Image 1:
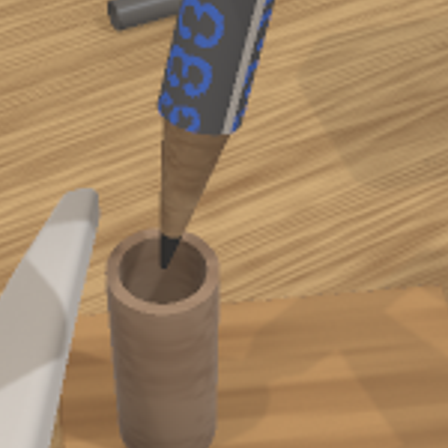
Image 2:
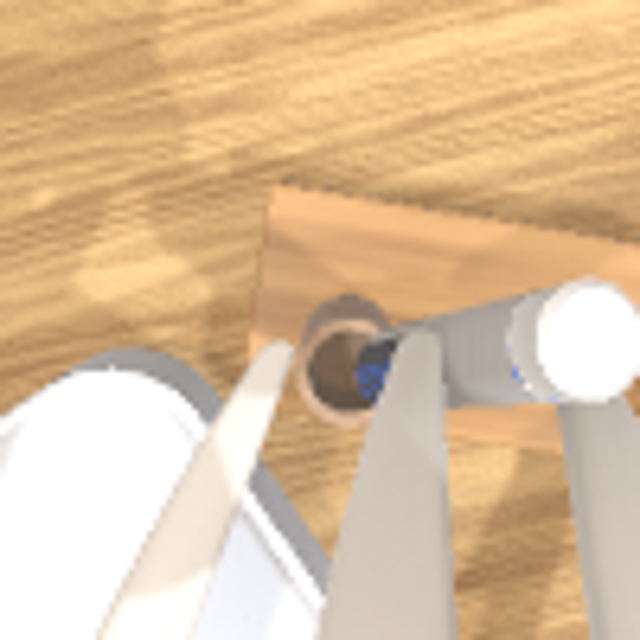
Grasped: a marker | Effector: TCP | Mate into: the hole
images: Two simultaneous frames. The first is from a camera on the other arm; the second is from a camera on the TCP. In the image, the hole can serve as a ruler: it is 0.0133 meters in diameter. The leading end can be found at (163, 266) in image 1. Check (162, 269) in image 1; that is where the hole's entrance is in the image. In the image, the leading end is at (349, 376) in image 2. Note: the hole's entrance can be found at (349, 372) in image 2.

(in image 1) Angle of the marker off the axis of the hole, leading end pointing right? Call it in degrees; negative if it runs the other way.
-12
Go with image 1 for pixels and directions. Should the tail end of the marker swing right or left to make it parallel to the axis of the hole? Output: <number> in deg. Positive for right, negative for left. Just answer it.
-12
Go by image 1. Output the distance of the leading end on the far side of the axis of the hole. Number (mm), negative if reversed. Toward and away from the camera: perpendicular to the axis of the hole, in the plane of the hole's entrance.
0
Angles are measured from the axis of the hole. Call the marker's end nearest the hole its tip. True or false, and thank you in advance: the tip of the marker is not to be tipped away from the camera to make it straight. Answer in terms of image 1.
False
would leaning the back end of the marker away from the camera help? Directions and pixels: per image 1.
no
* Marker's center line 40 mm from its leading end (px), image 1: (223, 19)
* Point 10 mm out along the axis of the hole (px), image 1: (161, 223)
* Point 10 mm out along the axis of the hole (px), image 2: (349, 381)
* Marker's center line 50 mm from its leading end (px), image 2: (453, 360)
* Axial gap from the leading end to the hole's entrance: 1 mm
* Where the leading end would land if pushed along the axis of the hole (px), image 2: (349, 375)
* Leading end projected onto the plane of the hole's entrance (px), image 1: (163, 272)
